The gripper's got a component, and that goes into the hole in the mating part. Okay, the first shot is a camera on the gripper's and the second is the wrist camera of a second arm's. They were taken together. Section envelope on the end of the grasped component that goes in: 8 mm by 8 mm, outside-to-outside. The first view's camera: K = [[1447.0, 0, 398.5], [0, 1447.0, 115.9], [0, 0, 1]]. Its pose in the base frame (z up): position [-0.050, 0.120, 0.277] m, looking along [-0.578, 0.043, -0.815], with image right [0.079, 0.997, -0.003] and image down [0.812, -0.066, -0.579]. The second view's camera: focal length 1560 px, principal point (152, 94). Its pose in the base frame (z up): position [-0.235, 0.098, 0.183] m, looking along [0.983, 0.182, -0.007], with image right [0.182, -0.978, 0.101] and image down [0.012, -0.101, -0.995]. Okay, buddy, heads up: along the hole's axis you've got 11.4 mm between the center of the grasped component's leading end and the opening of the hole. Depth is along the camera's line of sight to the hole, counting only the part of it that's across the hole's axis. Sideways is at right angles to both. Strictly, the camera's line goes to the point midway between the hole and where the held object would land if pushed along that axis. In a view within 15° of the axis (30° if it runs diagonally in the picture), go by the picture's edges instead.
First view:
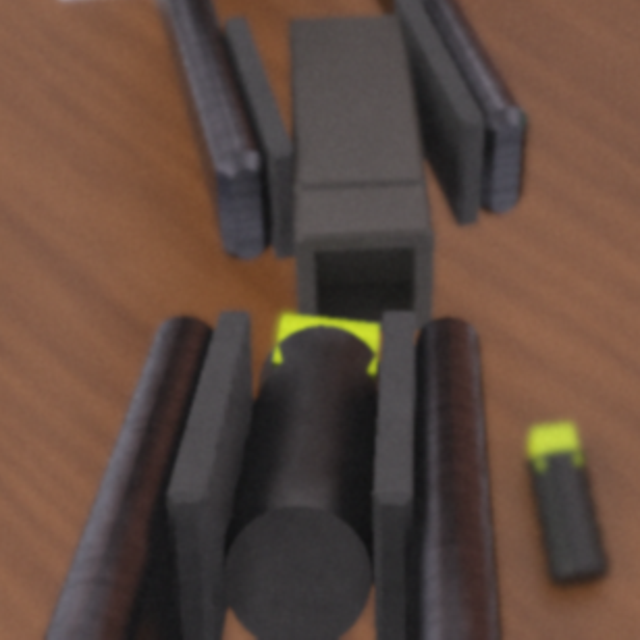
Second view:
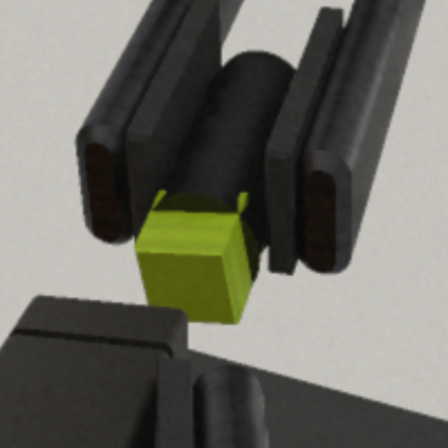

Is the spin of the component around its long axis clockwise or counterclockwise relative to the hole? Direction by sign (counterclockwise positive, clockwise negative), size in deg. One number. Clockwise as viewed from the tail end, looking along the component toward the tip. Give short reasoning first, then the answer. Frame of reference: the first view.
Across its tip, its midline runs from (281, 354) to (371, 365)
Matched to the hole, that would run from (280, 359) to (371, 360)
So it's rolled about 7° clockwise
Answer: -7
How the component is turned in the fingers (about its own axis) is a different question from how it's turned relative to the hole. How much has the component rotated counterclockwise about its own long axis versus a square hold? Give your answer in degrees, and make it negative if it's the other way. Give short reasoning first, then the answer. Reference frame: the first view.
Across its tip, its midline runs from (281, 354) to (371, 365)
Square in the fingers, that would run from (280, 359) to (371, 360)
So it's rolled about 7° clockwise
Answer: -7
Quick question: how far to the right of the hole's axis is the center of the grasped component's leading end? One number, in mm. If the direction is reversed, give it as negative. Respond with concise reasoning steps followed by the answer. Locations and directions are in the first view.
Tip at (326, 360), hole at (365, 286)
Gap along the axis ≈ 11.4 mm
Pushed straight in, it lands at (321, 267)
Its miss has a component of 42.3 px left
Scale that way ≈ 11.01 px/mm
Offset = 42.3 / 11.01 = 3.8 mm
Answer: -3.8
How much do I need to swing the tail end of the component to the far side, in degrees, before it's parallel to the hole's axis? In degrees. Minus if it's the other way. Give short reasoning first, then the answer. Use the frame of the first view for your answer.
Tip at (326, 360)
20 mm back along its center line: (308, 498)
If it were straight, that would be at (335, 560)
The difference has a component of 52.4 px to the near side
At about 8.77 px/mm, that's 52.4 / 8.77 = 6.0 mm
Its tail end leans asin(6.0 / 20) = 17° that way, so its tip points to the far side
Answer: 17
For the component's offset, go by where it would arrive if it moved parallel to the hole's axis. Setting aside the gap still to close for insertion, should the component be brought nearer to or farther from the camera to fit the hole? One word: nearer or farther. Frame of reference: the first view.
farther
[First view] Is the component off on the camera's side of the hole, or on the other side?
the camera's side
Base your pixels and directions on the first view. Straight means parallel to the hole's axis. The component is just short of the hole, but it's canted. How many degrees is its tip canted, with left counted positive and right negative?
-5°
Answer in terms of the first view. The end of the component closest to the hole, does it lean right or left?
It leans right.
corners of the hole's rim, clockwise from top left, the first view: (313, 251), (415, 246), (414, 319), (316, 324)
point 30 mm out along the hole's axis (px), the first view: (387, 562)
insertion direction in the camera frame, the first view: [-0.07, -0.60, 0.80]
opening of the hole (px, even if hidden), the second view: (109, 372)
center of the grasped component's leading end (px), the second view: (185, 288)
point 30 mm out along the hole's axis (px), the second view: (180, 230)
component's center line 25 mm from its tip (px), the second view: (253, 121)
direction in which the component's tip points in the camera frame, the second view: [-0.28, 0.55, -0.78]
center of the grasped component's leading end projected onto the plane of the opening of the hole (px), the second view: (158, 348)
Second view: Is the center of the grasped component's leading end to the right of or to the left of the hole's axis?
right
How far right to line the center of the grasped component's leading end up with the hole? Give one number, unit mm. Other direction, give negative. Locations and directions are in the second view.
-2.7
